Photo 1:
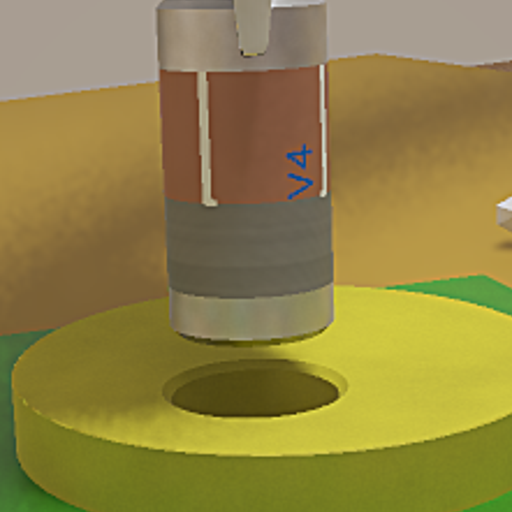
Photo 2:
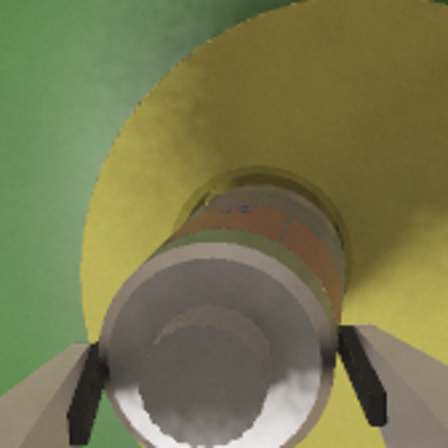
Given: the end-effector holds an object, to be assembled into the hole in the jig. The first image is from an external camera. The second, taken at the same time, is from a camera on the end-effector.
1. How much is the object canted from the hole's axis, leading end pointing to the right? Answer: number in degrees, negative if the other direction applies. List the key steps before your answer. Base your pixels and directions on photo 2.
Leading end at [259, 269]
50 mm back along its center line: [231, 326]
If it were straight, that would be at [214, 327]
The difference has a component of 17.0 px to the right
At about 5.82 px/mm, that's 17.0 / 5.82 = 2.9 mm
Its rear end leans asin(2.9 / 50) = 3° that way, so its leading end points to the left
Answer: -3
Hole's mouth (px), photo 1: [255, 387]
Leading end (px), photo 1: [252, 329]
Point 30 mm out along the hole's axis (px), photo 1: [250, 255]
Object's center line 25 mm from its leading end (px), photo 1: [248, 217]
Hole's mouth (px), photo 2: [259, 258]
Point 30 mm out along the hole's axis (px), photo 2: [235, 287]
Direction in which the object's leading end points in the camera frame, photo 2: [0.14, -0.21, 0.97]
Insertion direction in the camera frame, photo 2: [0.20, -0.21, 0.96]
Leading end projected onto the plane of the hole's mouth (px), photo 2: [268, 257]
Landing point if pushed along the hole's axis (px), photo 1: [254, 384]
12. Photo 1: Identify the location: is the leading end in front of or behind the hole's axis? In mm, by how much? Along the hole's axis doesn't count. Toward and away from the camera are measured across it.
Behind, 2.1 mm
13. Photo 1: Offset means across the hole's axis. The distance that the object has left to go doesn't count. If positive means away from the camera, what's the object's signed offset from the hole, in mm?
+2.1 mm
